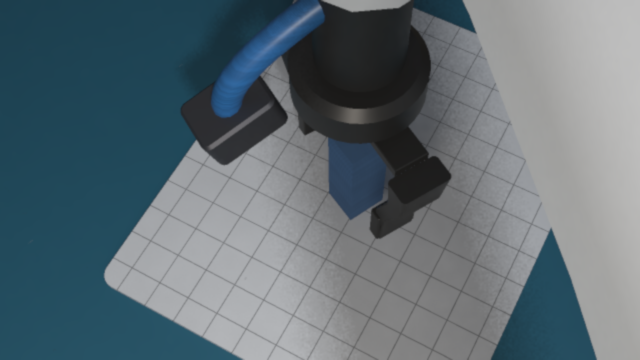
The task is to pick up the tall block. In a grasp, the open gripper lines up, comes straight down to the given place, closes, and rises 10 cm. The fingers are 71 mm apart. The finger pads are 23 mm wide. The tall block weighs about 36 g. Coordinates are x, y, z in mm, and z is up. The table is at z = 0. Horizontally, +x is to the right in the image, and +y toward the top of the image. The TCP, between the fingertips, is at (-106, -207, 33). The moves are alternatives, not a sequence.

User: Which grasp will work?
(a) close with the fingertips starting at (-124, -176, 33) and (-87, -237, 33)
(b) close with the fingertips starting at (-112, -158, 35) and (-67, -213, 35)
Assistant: (a)

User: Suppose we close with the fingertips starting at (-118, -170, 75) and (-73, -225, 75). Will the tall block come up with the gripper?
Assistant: No

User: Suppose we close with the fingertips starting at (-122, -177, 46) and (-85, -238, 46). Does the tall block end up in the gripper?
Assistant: Yes.
